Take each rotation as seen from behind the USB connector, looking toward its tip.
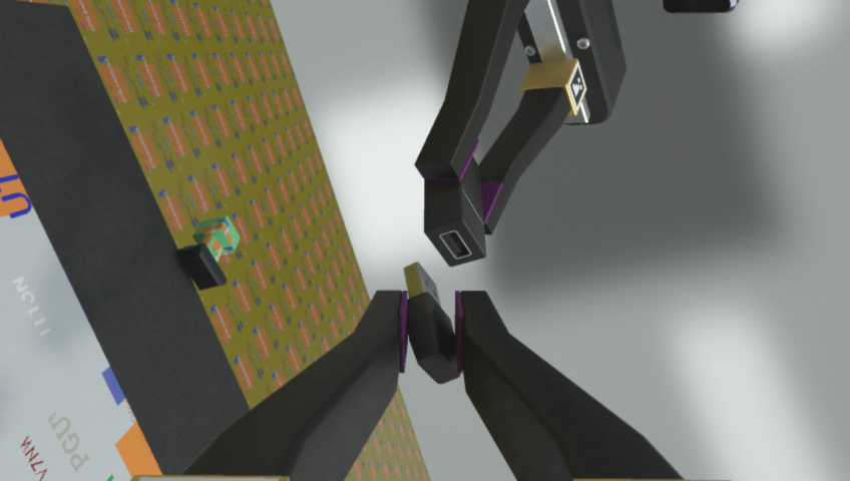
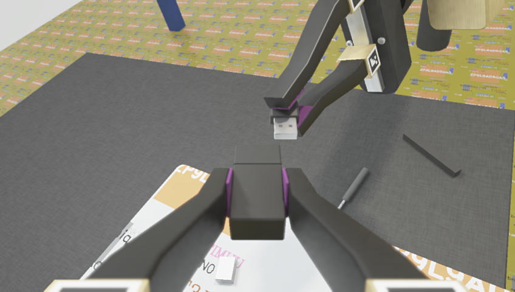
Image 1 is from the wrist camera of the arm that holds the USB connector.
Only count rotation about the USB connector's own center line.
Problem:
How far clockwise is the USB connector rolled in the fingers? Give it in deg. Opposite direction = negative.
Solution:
-25.2
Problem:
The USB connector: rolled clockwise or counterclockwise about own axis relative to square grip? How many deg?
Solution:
counterclockwise, 25.2 degrees
